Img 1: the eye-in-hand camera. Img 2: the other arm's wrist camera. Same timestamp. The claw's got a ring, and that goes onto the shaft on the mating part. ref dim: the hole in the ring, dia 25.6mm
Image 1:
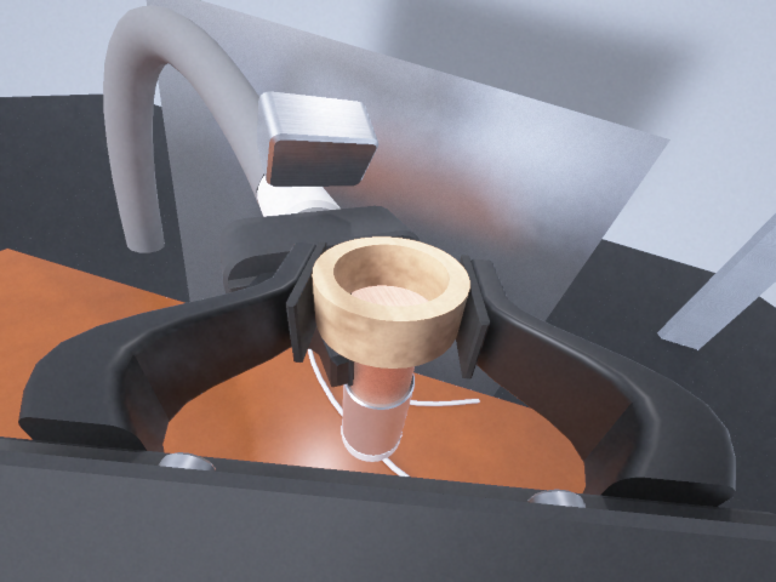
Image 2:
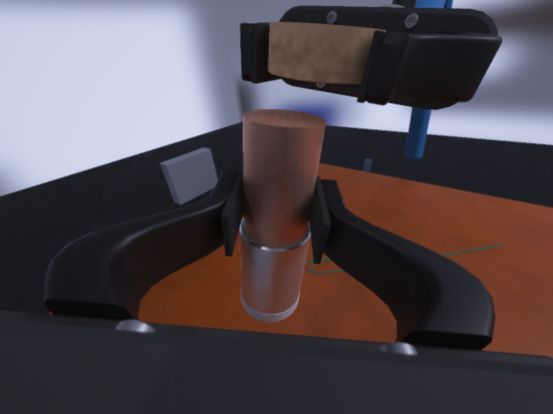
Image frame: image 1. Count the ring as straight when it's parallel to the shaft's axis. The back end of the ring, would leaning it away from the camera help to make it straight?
No
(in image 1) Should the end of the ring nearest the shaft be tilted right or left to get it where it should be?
left
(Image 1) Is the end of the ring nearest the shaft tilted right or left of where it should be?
right
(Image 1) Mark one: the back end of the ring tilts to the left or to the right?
left
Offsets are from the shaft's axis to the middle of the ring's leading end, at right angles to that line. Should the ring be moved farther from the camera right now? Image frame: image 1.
Yes
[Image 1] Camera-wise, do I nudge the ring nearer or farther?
farther
